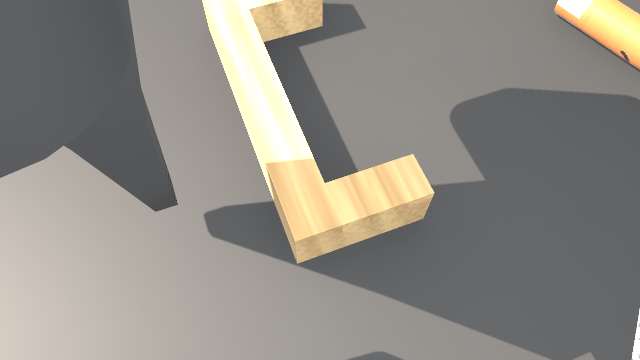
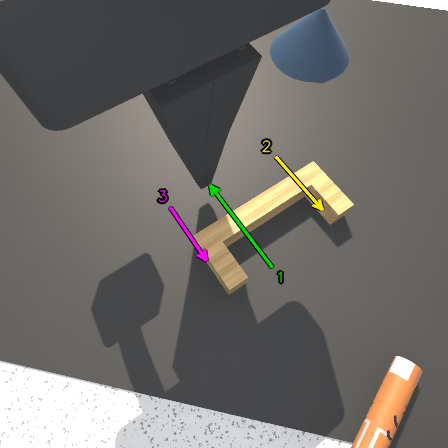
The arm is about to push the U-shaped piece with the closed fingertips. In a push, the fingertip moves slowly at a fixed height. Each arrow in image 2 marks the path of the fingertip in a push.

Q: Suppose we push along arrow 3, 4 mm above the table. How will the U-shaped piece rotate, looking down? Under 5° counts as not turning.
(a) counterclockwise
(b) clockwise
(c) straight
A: a

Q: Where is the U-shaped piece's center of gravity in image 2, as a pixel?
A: (267, 217)
